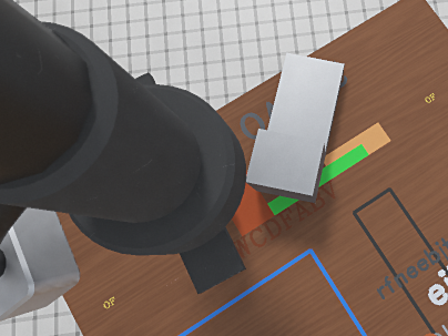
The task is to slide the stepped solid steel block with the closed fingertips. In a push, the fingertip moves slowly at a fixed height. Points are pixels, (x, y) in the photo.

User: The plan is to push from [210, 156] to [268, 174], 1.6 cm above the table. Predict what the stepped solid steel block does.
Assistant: It slides, and turns counterclockwise by about 15° (seen from above).
